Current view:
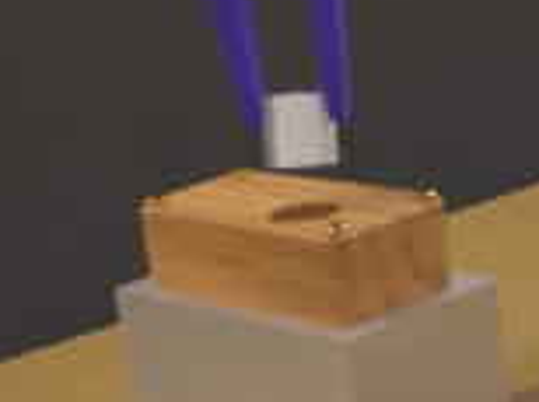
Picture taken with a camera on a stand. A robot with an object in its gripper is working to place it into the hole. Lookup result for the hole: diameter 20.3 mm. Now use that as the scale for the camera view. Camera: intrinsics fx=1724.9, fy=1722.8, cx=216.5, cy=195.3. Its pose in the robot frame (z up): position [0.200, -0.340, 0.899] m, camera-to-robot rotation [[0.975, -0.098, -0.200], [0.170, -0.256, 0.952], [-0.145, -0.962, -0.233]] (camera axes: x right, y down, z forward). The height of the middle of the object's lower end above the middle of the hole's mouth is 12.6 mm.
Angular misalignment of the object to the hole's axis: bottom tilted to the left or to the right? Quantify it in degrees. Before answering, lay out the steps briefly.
Bottom at (301, 165)
10 mm back along its center line: (299, 129)
If it were straight, that would be at (297, 130)
The difference has a component of 2.1 px to the right
At about 3.65 px/mm, that's 2.1 / 3.65 = 0.6 mm
Its back end leans asin(0.6 / 10) = 3° that way, so its bottom points to the left
Answer: Left, 3°

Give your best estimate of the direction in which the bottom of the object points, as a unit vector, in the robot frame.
[-0.03, -0.20, -0.98]

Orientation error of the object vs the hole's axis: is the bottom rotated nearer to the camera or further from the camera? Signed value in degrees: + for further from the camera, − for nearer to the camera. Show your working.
If it were straight, the object would be seen about 77° from end-on
It's seen about 88° from end-on
Its back end leans 88 - 77 = 11° further from the camera, so its bottom points nearer to the camera
Answer: -11

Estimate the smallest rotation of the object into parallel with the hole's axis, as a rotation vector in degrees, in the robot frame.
[12, -2, 0]
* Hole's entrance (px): (304, 212)
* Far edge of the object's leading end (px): (301, 164)
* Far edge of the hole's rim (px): (303, 203)
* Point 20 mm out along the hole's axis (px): (294, 141)
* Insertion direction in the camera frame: [0.14, 0.96, 0.23]
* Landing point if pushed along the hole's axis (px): (307, 209)
